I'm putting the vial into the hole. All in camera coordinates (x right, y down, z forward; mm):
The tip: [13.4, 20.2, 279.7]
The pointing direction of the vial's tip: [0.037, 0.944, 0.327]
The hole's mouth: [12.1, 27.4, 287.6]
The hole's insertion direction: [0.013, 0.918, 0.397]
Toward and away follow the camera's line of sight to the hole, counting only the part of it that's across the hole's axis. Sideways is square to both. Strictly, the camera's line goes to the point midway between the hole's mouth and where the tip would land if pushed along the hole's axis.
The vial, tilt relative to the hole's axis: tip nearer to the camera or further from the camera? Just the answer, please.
nearer
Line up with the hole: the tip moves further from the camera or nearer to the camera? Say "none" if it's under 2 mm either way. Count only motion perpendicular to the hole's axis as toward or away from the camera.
further
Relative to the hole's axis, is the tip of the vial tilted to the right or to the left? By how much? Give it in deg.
2° right
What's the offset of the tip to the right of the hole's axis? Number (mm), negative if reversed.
1.5
